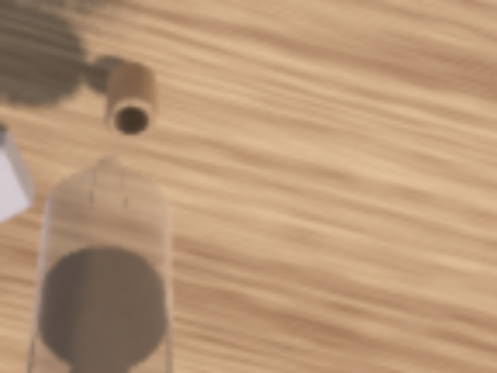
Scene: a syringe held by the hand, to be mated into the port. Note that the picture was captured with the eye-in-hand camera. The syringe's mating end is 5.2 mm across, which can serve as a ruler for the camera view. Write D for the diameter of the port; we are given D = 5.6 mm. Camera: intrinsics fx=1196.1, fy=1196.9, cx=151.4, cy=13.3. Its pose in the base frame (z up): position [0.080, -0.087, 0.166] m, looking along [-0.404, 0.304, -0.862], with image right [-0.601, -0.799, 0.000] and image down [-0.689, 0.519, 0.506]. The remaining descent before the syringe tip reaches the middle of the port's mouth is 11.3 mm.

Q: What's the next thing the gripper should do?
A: Shift the syringe 3.0 mm right. Then push it straight in.
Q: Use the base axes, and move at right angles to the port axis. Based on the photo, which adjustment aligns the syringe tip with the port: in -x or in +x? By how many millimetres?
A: 1.7 mm -x
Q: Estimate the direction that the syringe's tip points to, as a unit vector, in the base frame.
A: [0.00, 0.00, -1.00]
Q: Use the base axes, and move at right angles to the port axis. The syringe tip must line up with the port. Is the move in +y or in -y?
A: -y
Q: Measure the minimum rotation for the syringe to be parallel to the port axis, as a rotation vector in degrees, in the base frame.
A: [0, 0, 0]
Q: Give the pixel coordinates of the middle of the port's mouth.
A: (130, 120)
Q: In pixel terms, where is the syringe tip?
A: (109, 165)
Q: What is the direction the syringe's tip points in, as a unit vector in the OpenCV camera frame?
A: [0.00, -0.51, 0.86]
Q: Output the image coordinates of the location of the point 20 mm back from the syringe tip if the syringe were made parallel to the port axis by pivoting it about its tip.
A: (105, 256)
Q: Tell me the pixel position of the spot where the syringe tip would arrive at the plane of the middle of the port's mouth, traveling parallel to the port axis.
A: (111, 121)
